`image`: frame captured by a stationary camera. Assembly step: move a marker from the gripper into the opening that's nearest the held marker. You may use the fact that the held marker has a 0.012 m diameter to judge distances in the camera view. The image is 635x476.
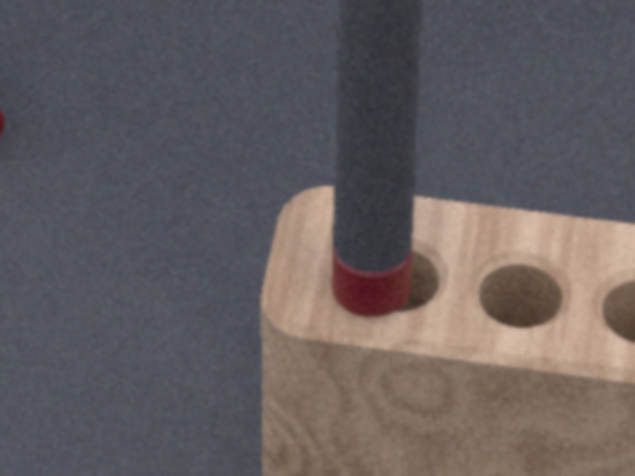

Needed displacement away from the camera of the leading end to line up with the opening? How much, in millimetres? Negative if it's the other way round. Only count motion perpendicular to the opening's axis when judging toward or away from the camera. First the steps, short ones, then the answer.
Leading end at (370, 291), opening at (397, 274)
Gap along the axis ≈ 0.7 mm
Pushed straight in, it lands at (370, 294)
Its miss has a component of 22.1 px towards the camera
Scale that way ≈ 4.96 px/mm
Offset = 22.1 / 4.96 = 4.5 mm
=> 4.5
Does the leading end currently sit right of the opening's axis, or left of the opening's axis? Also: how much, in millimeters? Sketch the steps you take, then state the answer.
Leading end at (370, 291), opening at (397, 274)
Gap along the axis ≈ 0.7 mm
Pushed straight in, it lands at (370, 294)
Its miss has a component of 26.5 px left
Scale that way ≈ 6.57 px/mm
Offset = 26.5 / 6.57 = 4.0 mm
=> 4.0 mm left
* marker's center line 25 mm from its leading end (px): (374, 179)
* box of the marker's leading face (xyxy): [337, 267, 403, 317]
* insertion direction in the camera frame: [0.02, 0.72, 0.69]
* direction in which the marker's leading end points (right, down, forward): [0.02, 0.72, 0.69]
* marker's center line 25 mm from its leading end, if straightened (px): (374, 179)
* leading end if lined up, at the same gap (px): (398, 271)
